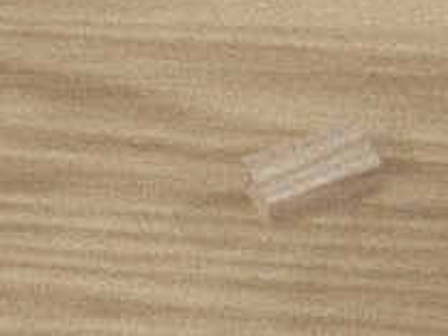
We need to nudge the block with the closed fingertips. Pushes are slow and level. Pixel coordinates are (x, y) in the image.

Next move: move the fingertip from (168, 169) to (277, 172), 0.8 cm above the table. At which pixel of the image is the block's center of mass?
(312, 176)

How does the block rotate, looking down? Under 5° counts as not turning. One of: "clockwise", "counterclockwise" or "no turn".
no turn
